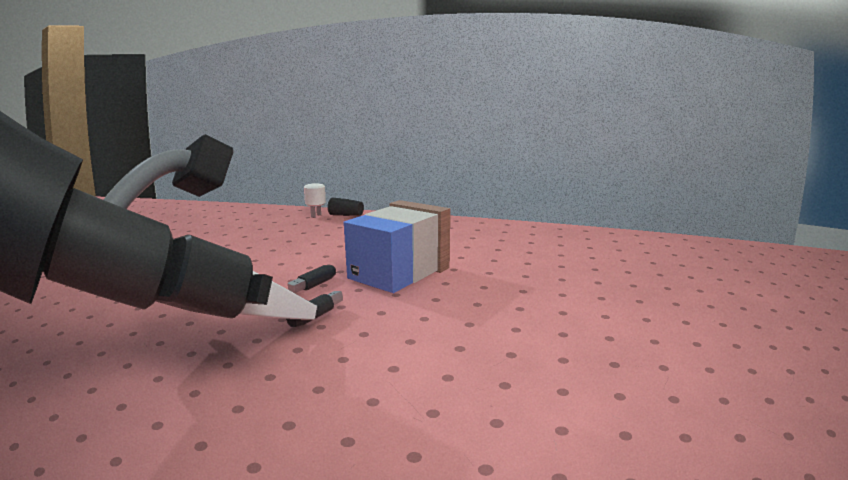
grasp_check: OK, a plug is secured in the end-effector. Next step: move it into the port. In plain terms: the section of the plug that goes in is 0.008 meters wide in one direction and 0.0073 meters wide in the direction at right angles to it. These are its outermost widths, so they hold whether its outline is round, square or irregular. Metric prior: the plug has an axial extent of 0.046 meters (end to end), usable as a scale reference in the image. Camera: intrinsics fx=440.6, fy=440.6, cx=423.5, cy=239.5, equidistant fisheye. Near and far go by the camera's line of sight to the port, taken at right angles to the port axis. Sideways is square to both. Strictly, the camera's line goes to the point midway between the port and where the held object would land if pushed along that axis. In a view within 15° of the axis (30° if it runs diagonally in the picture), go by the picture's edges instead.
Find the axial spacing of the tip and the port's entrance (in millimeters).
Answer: 36 mm

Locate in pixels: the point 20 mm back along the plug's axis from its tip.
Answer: (319, 305)

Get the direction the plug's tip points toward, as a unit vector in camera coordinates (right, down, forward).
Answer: [0.54, -0.26, 0.80]

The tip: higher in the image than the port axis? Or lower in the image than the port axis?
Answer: lower

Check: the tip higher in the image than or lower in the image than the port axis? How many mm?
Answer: lower, 12 mm

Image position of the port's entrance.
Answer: (354, 270)

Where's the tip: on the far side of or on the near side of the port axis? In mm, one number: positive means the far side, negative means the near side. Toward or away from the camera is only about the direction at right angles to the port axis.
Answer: -15

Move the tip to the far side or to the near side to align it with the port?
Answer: far side

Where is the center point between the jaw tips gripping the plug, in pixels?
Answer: (305, 312)

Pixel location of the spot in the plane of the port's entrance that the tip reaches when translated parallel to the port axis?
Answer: (372, 279)

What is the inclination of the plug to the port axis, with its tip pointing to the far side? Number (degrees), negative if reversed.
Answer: +2.3

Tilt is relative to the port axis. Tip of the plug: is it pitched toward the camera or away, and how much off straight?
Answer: Away, 2.3°

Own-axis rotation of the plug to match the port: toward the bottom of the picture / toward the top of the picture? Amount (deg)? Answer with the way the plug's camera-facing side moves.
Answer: Hard to tell from this view: somewhere between 14.0 deg up and 21.0 deg down. A closer look or another angle would help.

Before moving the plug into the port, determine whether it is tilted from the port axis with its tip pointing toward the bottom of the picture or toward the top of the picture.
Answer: up

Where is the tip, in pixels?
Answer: (339, 295)

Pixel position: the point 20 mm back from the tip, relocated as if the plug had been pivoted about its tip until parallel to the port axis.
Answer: (318, 305)
